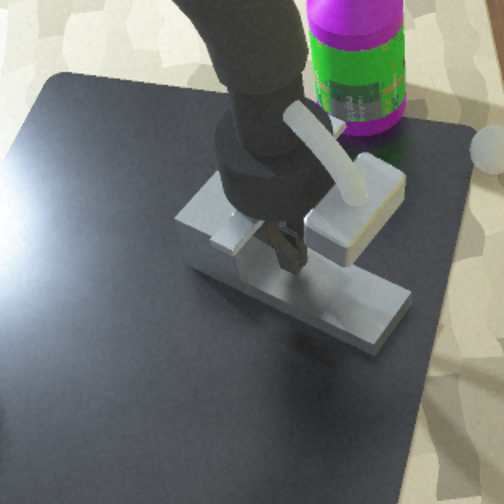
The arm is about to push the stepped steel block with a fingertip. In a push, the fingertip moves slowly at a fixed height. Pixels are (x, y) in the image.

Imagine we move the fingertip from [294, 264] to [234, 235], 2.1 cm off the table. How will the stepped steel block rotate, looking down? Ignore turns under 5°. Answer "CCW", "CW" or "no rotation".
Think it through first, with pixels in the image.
In the image, it goes mostly left.
The center of mass is at [266, 254].
The push's line passes through the center of mass.
Pushing left, through the center of mass, slides it with almost no turn.
Answer: no rotation
